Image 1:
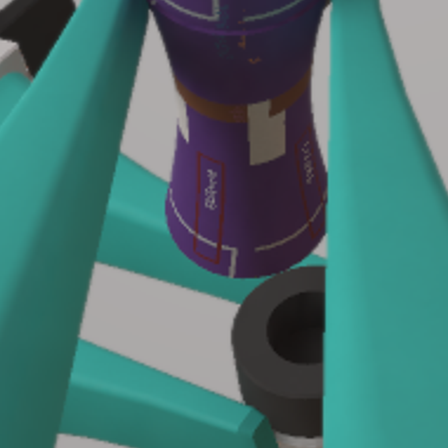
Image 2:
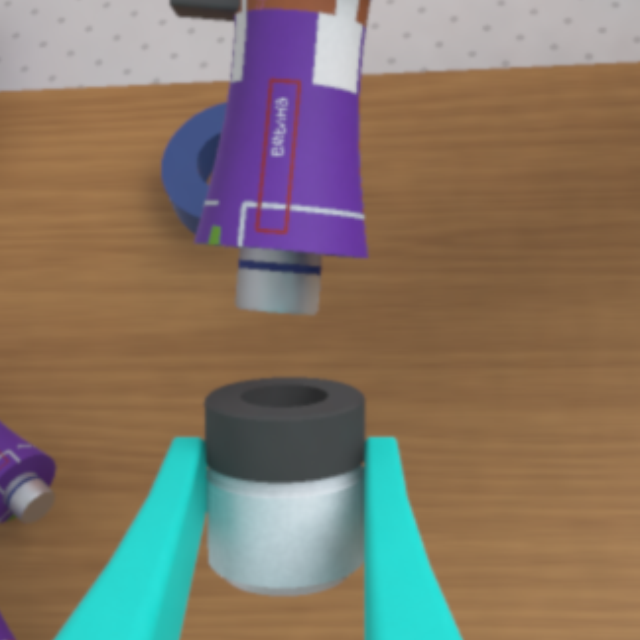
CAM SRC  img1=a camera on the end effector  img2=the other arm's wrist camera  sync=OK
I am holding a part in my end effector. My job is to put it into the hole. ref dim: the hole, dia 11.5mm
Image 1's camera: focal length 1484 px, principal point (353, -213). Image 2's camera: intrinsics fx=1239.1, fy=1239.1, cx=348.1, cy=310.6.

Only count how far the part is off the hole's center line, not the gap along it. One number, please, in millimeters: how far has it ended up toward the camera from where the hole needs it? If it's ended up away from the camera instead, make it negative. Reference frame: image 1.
-5.5 mm

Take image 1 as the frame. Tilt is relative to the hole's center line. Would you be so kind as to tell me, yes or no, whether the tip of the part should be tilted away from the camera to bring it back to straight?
No

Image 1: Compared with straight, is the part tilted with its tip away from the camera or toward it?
It's tilted with its tip away from the camera.

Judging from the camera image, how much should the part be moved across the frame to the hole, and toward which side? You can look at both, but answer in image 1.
5.8 mm toward the right

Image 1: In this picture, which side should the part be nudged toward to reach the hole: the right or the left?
It should be nudged toward the right.

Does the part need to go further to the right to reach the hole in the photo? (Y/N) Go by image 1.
Y

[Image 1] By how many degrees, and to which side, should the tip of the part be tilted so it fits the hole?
3.5° to the right

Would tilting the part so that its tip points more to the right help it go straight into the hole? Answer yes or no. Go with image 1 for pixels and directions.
yes

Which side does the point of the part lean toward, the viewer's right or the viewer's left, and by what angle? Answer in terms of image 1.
The viewer's left, 3.5°
